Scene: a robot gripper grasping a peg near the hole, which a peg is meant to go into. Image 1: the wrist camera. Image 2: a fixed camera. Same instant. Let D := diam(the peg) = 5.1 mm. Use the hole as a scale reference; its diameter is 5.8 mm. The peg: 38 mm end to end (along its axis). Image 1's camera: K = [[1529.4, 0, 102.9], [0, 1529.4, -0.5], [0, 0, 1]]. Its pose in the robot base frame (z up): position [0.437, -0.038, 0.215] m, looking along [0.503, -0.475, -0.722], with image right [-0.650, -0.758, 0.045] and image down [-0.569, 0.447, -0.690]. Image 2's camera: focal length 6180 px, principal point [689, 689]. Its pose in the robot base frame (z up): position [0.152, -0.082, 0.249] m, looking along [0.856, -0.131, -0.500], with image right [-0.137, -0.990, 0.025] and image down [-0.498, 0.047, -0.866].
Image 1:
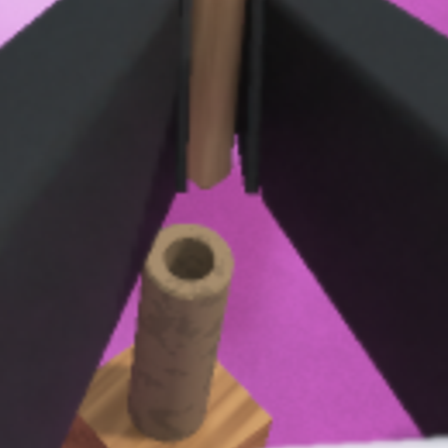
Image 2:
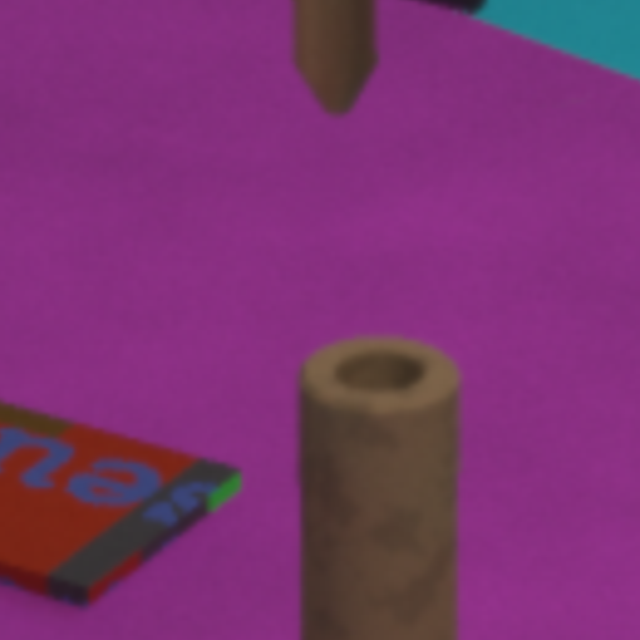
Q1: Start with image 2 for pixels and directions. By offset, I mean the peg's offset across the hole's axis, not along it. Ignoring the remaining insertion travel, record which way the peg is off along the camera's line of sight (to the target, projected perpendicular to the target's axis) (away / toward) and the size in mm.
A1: Toward, 3.3 mm
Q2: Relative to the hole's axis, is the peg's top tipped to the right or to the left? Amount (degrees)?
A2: left, 2 degrees
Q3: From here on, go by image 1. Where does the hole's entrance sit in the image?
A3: [189, 258]
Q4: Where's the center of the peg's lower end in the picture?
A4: [205, 183]
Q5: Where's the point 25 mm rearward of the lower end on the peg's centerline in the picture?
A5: [216, 12]
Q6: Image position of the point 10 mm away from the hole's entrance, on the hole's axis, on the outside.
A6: [196, 206]
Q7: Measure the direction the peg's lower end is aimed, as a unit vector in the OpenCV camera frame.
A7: [0.01, 0.71, 0.71]
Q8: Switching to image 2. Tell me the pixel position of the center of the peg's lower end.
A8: [337, 110]
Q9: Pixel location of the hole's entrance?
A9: [379, 369]
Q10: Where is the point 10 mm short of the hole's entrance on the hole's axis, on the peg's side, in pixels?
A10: [379, 227]
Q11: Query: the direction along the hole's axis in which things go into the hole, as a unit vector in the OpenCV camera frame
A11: [-0.02, 0.87, 0.50]
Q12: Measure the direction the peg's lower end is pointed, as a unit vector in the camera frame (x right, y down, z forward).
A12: [0.01, 0.89, 0.46]
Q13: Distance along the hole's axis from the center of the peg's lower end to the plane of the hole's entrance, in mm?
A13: 19.6 mm
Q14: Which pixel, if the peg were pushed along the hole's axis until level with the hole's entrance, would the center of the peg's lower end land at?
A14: [339, 393]
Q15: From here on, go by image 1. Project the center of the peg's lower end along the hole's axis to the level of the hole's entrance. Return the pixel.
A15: [188, 289]
